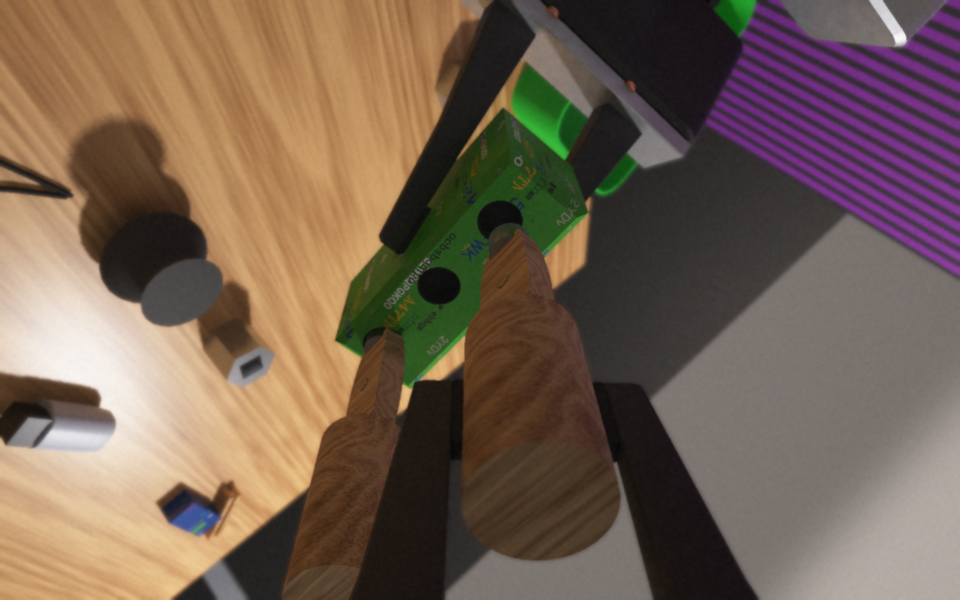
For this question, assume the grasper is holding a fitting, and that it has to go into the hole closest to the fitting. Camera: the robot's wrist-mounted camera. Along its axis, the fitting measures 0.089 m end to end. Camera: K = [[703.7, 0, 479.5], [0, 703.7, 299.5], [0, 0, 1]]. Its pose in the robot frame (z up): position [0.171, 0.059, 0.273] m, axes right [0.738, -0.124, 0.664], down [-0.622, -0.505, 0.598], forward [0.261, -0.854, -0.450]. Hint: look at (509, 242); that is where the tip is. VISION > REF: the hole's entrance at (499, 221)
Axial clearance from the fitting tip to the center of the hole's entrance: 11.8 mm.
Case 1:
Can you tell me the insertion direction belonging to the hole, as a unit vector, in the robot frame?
[0.53, -0.46, -0.71]
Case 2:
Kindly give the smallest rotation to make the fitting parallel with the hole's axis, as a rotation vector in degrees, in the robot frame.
[3, 0, 2]
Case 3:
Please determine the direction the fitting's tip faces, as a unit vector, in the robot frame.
[0.51, -0.52, -0.68]
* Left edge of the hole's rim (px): (477, 224)
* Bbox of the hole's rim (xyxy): [477, 200, 522, 242]
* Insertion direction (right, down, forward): [-0.02, -0.52, 0.85]
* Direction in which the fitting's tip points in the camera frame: [-0.01, -0.47, 0.89]
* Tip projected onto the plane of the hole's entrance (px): (507, 221)
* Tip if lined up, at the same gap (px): (502, 242)
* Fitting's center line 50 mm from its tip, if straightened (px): (524, 363)
